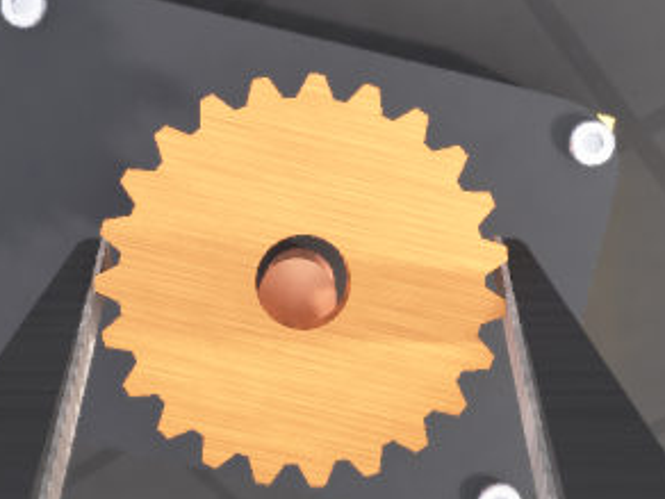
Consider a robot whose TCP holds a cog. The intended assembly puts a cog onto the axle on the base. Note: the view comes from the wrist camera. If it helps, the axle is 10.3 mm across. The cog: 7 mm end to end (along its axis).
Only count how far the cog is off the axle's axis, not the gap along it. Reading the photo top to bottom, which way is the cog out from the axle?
Toward the top
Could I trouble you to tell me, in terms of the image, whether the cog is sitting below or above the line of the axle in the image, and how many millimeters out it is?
Above, 3.6 mm
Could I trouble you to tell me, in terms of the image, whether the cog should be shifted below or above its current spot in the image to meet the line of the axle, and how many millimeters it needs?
Below, 3.6 mm
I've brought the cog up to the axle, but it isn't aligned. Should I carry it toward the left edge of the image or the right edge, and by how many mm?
The left edge, 0.7 mm
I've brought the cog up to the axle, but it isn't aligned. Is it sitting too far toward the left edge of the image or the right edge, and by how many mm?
The right edge, 0.7 mm
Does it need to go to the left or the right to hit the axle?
left
